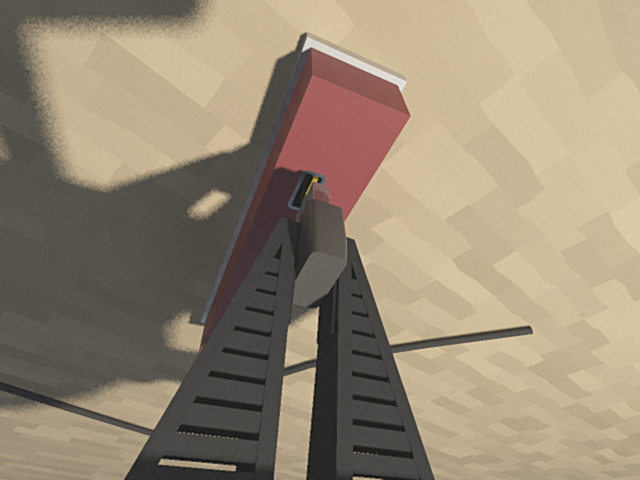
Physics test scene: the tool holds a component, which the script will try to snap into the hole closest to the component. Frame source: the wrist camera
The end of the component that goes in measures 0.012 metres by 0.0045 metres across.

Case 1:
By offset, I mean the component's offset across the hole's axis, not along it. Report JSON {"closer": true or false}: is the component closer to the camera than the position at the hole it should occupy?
{"closer": true}
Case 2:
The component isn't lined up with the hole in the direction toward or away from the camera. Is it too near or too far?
Too near
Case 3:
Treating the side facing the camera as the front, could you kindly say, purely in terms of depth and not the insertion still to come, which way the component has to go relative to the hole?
Toward the back
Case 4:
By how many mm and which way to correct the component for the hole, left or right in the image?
1 mm left
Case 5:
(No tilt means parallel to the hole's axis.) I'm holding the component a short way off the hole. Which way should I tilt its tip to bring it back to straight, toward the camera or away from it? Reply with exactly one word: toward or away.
toward
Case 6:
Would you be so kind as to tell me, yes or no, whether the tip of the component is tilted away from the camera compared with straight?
Yes
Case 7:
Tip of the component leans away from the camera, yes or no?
Yes
